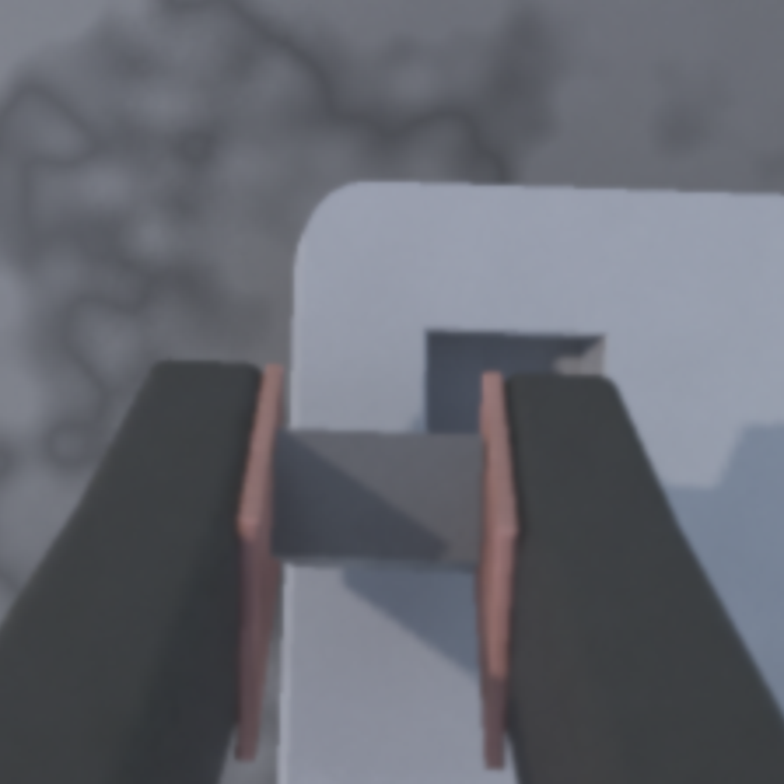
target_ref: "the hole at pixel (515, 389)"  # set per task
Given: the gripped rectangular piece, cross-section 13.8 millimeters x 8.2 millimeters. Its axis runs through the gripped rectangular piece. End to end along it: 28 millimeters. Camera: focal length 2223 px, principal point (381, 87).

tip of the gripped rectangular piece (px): (384, 516)
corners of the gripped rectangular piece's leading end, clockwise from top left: (298, 459), (474, 465), (472, 573), (294, 567)
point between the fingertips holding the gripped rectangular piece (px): (380, 473)
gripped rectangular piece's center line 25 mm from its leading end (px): (377, 497)
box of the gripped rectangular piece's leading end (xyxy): [294, 459, 474, 573]
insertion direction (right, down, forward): [-0.07, 0.14, 0.99]
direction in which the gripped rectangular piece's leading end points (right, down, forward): [0.02, 0.24, 0.97]
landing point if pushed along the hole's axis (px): (381, 513)
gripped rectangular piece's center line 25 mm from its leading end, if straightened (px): (411, 535)

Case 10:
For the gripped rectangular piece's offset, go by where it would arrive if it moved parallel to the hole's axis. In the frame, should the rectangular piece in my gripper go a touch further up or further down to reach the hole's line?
up

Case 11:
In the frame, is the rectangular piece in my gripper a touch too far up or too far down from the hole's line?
down

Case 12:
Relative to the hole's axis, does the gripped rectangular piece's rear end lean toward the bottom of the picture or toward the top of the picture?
up

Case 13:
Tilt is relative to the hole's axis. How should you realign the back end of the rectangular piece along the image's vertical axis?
Tilt it down
